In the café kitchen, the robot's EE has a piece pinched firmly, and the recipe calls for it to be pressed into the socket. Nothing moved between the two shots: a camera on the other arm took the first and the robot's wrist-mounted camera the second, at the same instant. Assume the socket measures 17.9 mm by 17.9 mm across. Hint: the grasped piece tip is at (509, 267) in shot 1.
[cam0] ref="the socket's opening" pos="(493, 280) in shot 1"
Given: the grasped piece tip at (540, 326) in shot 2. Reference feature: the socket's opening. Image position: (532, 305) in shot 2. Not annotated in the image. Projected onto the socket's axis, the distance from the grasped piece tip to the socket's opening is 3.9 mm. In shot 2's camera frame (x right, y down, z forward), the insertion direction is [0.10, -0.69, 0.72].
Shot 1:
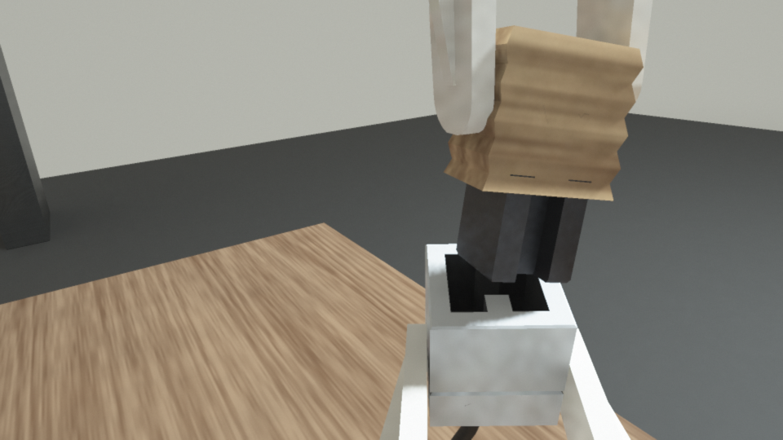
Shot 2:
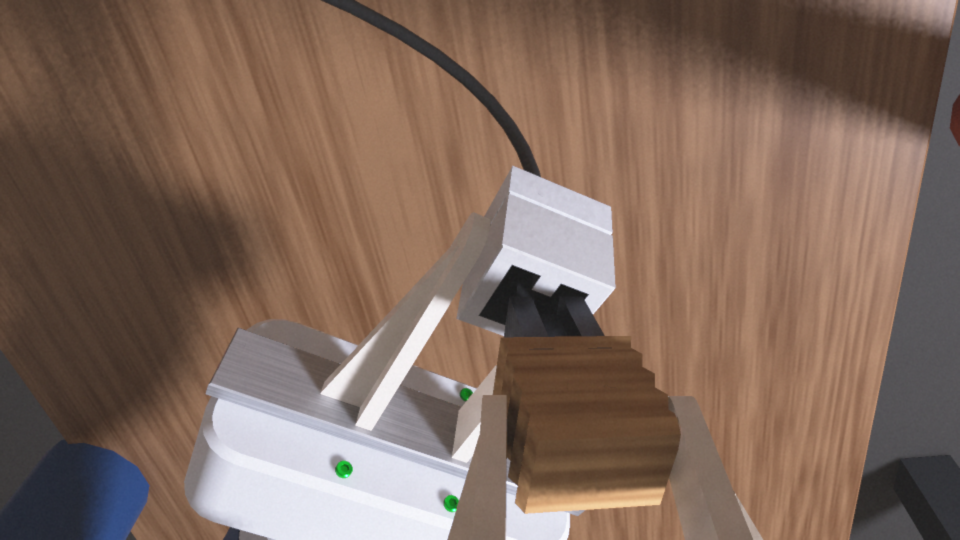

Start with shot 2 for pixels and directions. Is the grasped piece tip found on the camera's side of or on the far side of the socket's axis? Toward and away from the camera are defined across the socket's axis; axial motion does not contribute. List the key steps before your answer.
Shot 2: tip at (540, 326), socket at (532, 305)
Shot 1: tip at (509, 267), socket at (493, 280)
Let g be the gap along the axis, d the offset away from shot 2's camera, and s the offset to the right in shot 2
s ≈ 2.0 mm
In shot 2 it looks 4.4 mm out along the axis: 0.73 g + 0.68 d - 0.01 s = 4.4
In shot 1 it looks 2.7 mm out along the axis: 0.78 g - 0.52 d + 0.36 s = 2.7
Solving: g = 4.0 mm, d = 2.2 mm
=> Far side
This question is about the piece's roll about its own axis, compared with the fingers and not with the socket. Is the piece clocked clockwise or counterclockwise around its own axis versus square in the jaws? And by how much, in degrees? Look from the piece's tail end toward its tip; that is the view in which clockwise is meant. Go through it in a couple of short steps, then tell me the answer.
Across its tip, its midline runs from (505, 326) to (573, 326)
Square in the fingers, that would run from (505, 330) to (574, 322)
So it's rolled about 7° clockwise
=> Clockwise, 7°
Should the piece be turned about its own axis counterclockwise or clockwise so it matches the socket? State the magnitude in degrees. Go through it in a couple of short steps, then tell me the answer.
Across its tip, its midline runs from (505, 326) to (573, 326)
Matched to the socket, that would run from (508, 318) to (570, 334)
So it's rolled about 16° counterclockwise
=> Clockwise, 16°
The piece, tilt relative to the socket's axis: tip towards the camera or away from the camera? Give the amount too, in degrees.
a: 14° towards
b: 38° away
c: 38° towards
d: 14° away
d
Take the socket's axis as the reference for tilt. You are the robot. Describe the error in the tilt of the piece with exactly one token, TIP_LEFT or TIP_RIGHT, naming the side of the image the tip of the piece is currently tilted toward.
TIP_LEFT
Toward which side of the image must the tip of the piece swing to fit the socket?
Right
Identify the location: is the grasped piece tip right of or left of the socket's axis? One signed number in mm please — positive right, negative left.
2.0
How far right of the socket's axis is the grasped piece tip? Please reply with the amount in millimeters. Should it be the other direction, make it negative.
2.0
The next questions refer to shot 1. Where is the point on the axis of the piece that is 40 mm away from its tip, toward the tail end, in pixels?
(550, 49)
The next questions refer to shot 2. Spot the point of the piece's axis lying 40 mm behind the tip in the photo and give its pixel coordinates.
(600, 467)
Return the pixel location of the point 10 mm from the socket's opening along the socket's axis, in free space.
(529, 341)
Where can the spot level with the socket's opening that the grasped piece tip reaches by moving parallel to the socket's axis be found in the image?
(541, 312)
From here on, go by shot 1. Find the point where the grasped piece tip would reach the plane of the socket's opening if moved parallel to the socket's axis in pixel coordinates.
(508, 284)
